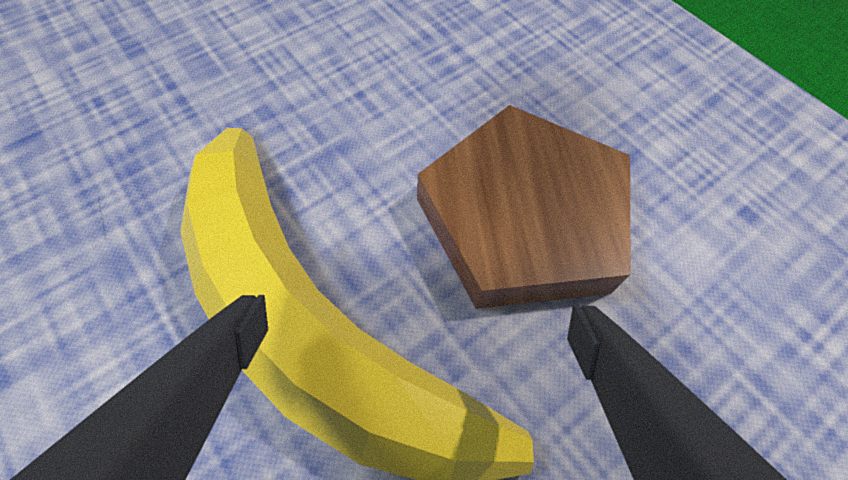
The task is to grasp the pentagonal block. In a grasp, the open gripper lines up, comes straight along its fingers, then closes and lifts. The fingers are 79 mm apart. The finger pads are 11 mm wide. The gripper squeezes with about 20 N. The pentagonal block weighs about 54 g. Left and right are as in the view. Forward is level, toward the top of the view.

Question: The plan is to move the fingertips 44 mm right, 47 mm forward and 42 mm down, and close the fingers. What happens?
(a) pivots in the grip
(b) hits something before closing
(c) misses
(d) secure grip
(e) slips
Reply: d

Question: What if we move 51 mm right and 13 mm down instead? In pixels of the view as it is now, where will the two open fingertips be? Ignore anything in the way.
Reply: (458, 328) and (732, 337)

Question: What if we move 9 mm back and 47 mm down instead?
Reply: (300, 381) and (533, 388)

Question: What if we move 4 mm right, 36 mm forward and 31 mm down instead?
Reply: (318, 244) and (541, 251)

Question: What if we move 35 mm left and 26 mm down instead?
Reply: (175, 339) and (431, 347)
